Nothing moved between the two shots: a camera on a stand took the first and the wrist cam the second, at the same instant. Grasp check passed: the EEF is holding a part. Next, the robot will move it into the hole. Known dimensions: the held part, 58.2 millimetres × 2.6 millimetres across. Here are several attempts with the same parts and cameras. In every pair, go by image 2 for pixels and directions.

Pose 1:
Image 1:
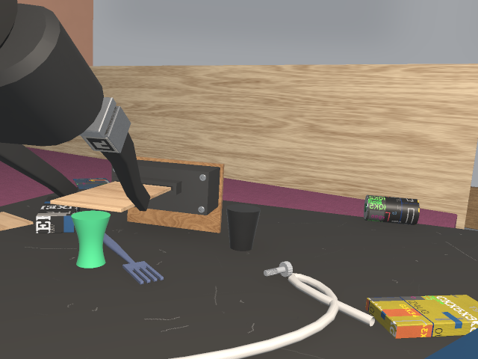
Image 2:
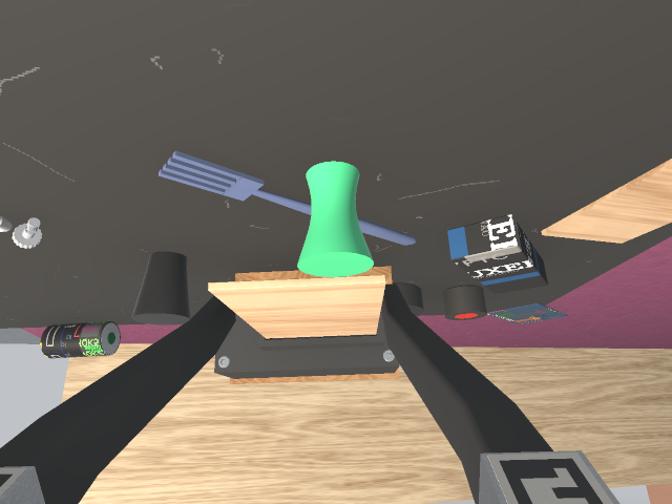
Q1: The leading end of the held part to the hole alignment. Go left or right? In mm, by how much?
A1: Left, 0.2 mm
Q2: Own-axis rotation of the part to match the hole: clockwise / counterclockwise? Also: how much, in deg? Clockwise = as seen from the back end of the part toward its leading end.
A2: 0 degrees
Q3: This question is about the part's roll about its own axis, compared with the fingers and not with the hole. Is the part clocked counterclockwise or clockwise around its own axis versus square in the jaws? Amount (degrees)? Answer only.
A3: 0 degrees
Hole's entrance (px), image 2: [320, 333]
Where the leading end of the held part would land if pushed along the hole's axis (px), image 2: [320, 334]
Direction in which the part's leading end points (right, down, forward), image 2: [0.05, 0.35, 0.94]

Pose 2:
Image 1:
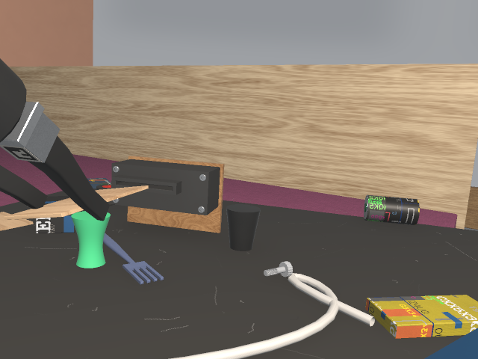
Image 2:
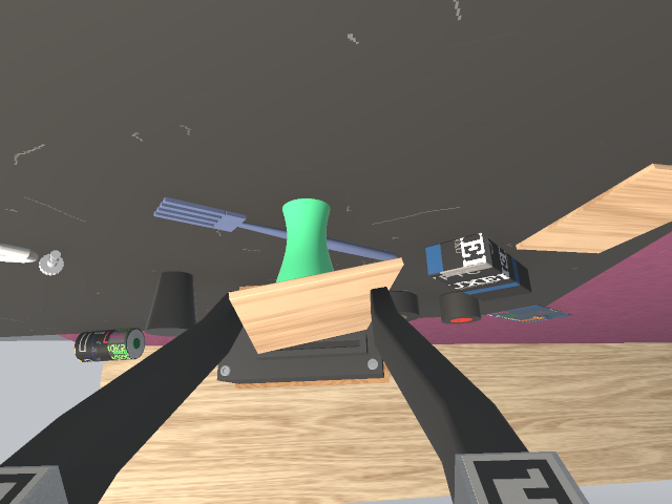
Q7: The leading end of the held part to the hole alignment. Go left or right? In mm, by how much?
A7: Left, 7.2 mm
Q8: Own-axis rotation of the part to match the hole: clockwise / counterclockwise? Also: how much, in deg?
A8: Clockwise, 12 degrees
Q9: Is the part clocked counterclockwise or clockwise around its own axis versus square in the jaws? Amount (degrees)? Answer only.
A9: Counterclockwise, 12 degrees
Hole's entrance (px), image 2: [309, 345]
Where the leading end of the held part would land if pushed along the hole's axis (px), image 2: [321, 346]
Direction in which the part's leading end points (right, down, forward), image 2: [-0.07, 0.39, 0.92]

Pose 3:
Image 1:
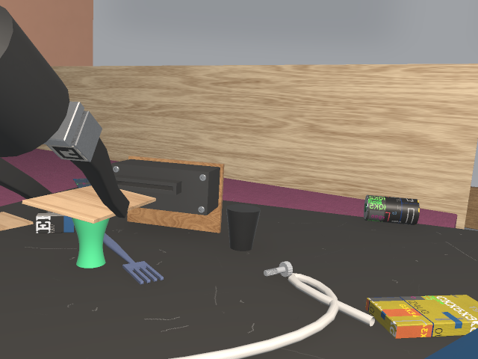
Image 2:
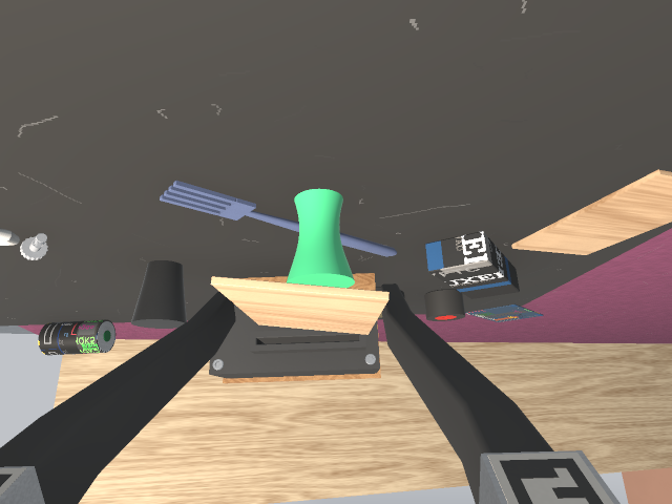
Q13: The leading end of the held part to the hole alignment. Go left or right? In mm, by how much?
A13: Left, 5.1 mm
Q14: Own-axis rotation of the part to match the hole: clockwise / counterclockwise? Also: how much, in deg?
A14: Counterclockwise, 7 degrees
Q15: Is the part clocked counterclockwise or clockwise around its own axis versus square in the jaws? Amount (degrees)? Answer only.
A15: Clockwise, 7 degrees
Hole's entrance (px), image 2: [307, 339]
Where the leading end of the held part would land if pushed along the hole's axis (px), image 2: [316, 334]
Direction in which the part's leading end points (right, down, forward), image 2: [0.00, 0.30, 0.95]

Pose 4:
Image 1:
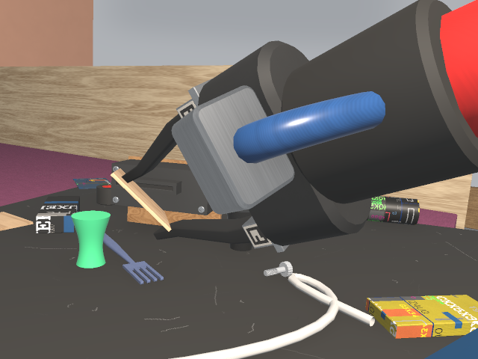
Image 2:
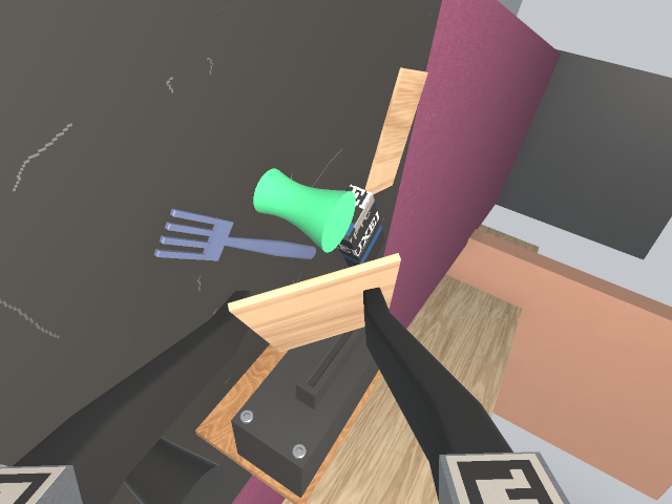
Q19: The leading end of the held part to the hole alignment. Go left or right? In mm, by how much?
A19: Right, 4.3 mm
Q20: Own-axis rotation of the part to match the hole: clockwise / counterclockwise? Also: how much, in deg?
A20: Counterclockwise, 43 degrees
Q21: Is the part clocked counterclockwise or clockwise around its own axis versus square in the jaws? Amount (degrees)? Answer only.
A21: Counterclockwise, 15 degrees
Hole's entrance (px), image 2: [340, 342]
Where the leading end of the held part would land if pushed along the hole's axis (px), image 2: [332, 341]
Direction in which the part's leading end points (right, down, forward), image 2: [0.06, 0.35, 0.93]

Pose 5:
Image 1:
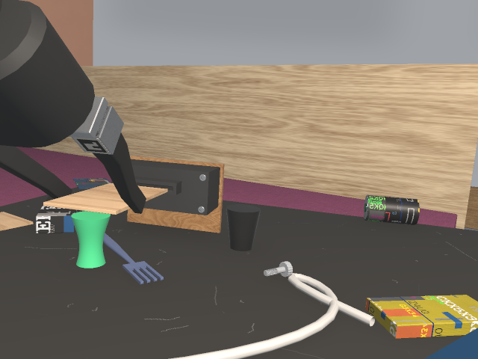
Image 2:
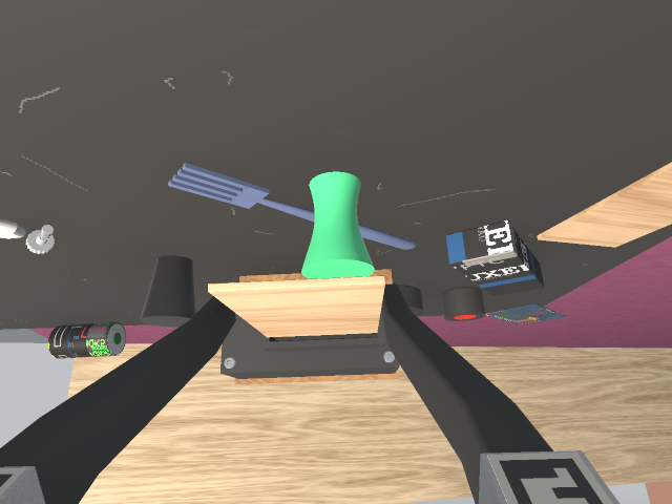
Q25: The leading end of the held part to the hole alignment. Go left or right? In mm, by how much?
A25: Left, 0.1 mm
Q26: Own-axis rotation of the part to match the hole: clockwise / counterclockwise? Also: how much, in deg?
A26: 0 degrees
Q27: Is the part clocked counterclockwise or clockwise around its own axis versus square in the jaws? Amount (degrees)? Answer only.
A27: 0 degrees
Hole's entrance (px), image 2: [323, 335]
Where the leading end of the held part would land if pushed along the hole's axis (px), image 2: [323, 335]
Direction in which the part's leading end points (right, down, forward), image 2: [0.06, 0.34, 0.94]

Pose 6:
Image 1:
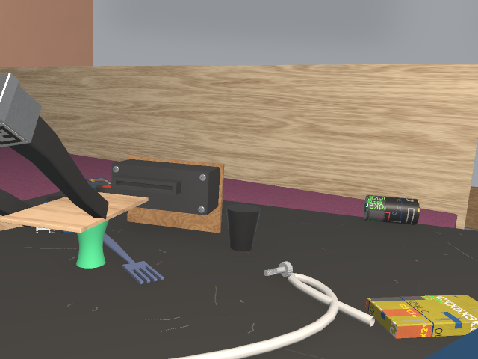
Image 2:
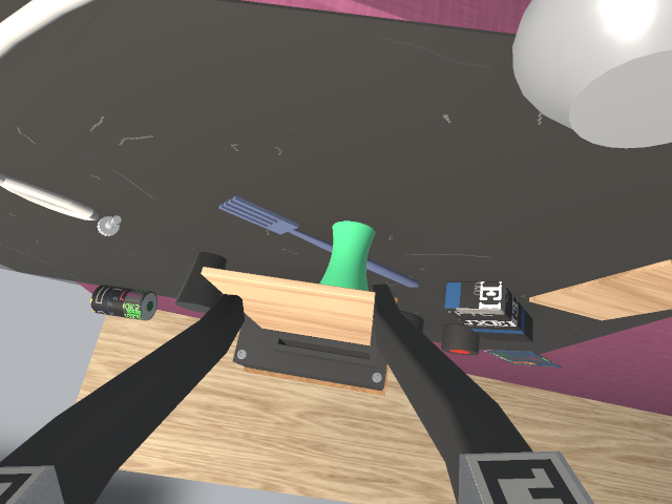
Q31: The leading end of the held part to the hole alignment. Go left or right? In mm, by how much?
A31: 0.0 mm
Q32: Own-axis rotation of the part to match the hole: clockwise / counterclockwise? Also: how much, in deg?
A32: 0 degrees
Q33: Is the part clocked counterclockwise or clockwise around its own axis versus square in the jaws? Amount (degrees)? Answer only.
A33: Clockwise, 11 degrees
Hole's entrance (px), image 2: [323, 348]
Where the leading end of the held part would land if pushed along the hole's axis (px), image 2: [323, 348]
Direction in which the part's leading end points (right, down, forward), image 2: [0.06, 0.35, 0.93]
